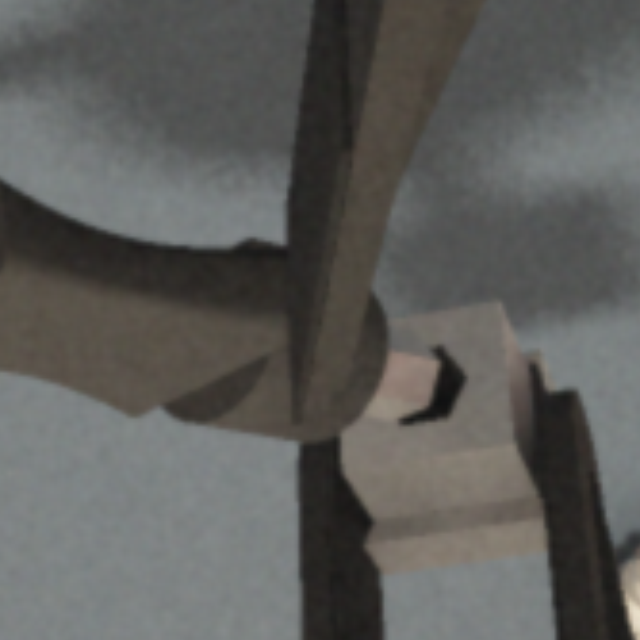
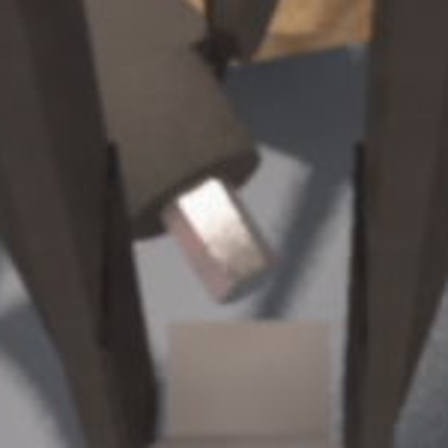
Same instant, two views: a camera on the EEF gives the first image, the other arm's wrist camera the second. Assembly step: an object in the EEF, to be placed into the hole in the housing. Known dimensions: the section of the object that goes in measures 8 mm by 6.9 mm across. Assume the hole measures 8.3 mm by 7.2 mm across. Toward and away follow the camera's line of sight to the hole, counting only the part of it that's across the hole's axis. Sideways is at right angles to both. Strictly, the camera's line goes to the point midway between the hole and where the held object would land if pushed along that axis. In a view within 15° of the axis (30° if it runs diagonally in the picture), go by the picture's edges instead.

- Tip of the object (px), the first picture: [407, 376]
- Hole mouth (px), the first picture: [421, 385]
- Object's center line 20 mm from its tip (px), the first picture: [239, 342]
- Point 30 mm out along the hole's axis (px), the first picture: [338, 224]
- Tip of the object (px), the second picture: [249, 285]
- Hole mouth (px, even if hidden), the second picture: [249, 351]
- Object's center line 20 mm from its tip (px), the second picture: [148, 122]
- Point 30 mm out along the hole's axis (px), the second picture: [252, 89]
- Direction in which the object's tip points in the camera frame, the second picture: [0.52, 0.85, -0.11]
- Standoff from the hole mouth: 6.2 mm
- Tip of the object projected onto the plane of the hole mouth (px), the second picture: [248, 342]
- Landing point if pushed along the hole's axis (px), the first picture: [422, 406]
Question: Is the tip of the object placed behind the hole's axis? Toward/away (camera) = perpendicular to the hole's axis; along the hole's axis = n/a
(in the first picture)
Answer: No
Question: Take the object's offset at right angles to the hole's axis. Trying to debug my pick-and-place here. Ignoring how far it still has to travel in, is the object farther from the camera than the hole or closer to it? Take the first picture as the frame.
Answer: Closer
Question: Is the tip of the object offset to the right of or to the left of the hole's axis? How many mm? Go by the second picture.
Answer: 0.1 mm left
